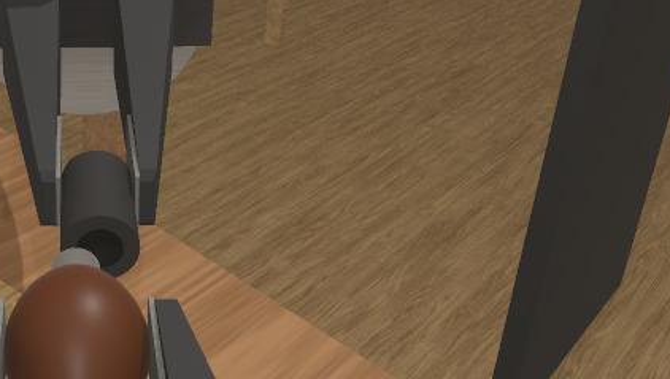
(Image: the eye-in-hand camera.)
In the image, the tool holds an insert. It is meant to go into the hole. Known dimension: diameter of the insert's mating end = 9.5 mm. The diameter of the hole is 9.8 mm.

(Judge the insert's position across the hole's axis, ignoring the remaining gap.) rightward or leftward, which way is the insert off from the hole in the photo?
leftward
